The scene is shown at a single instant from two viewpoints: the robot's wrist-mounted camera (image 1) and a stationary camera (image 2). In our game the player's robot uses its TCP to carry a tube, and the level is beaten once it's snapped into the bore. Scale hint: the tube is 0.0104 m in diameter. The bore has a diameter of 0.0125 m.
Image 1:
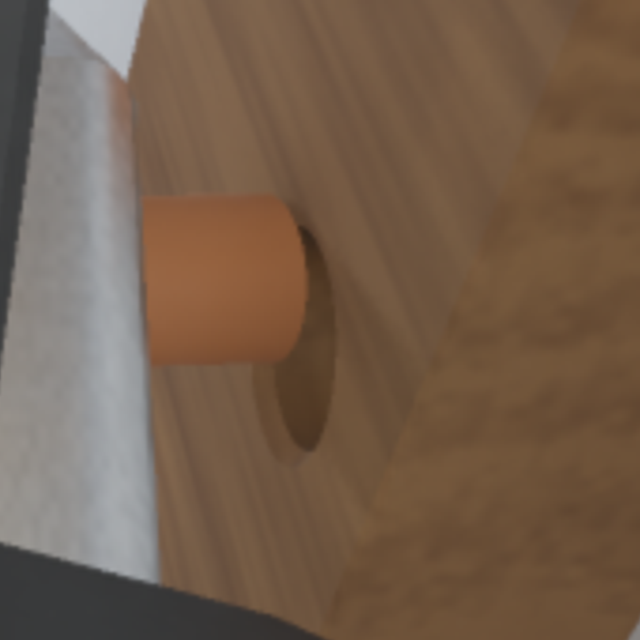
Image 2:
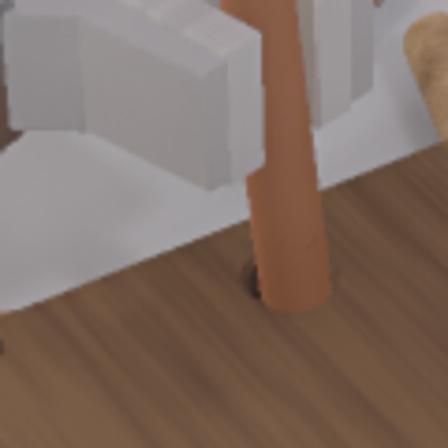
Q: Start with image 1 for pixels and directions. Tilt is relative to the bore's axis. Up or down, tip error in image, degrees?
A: Up 4°

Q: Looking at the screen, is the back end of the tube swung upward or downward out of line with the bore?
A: downward

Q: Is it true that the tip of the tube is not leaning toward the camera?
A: Yes

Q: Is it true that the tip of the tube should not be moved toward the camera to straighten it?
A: No

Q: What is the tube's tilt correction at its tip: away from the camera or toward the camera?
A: The tip needs 7° toward the camera.

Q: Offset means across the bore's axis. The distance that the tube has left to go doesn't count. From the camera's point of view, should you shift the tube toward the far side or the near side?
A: The near side

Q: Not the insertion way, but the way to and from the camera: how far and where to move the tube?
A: 2.1 mm closer to the camera

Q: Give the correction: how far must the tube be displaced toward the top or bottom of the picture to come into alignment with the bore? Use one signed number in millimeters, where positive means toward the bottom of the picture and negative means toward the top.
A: +4.0 mm

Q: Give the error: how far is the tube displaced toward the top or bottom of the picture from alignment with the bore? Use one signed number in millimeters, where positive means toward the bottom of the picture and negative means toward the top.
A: -4.0 mm
